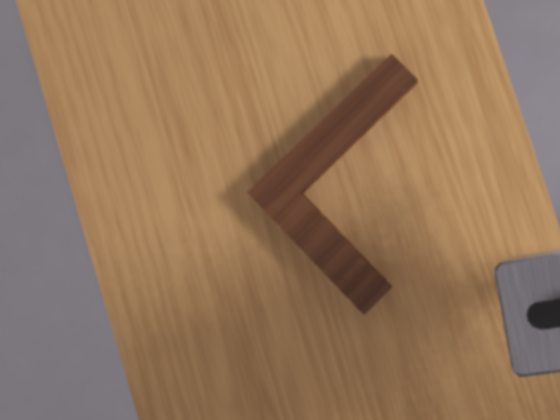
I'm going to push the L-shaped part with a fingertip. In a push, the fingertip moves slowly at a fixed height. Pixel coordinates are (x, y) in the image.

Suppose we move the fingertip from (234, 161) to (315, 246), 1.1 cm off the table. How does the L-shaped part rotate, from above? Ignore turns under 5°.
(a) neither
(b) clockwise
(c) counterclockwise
c
